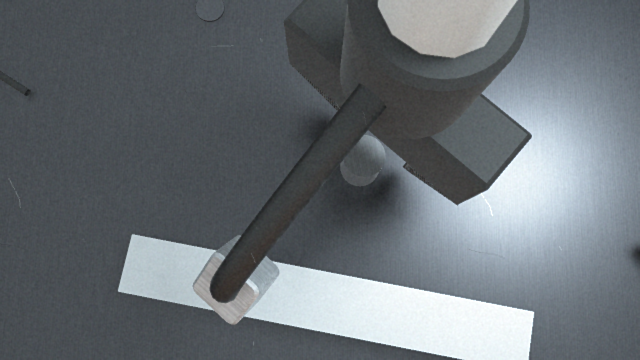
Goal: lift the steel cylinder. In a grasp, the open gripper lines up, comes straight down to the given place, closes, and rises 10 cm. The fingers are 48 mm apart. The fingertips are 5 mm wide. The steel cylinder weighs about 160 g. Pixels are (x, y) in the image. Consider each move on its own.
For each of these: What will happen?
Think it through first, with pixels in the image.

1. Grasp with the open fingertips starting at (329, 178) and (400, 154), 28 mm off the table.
Way in: clear.
The fingers overlap it by 8 mm from their tips.
Width at the pads: 25 mm
Once gripped, the pads press on it about 15° from head-on.
Weight: about 160 g
Center of mass: (361, 161), 5 mm horizontally from the middle of where it's gripped
The pads can hold that.
Answer: It's held firmly, and lifts cleanly.

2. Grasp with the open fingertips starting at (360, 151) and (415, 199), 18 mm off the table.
Way in: a finger hits the steel cylinder at (364, 142).
Answer: A finger hits the steel cylinder on the way in.
